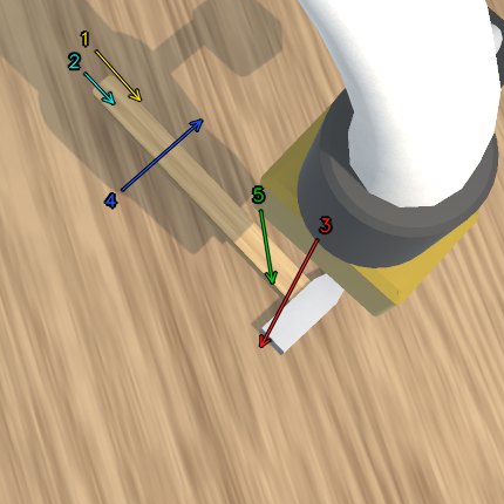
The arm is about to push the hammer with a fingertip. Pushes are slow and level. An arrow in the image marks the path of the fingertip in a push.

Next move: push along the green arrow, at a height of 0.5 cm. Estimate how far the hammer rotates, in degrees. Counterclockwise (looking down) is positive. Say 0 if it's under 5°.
30
